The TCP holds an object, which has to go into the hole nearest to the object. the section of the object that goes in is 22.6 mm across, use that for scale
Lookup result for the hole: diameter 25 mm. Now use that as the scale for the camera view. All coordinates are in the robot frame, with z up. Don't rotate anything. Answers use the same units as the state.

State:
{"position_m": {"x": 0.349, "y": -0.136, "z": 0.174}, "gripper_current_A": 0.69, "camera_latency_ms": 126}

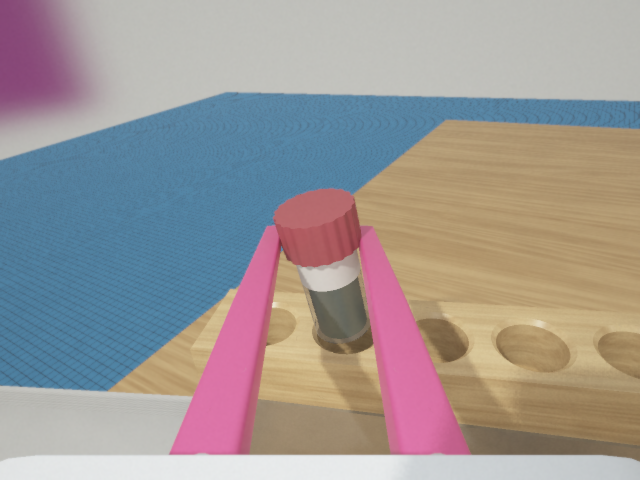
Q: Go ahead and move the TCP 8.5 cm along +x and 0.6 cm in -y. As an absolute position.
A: {"x": 0.434, "y": -0.142, "z": 0.174}
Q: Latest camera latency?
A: 126 ms
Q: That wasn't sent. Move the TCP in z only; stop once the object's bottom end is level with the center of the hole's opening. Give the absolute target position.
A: {"x": 0.349, "y": -0.136, "z": 0.170}
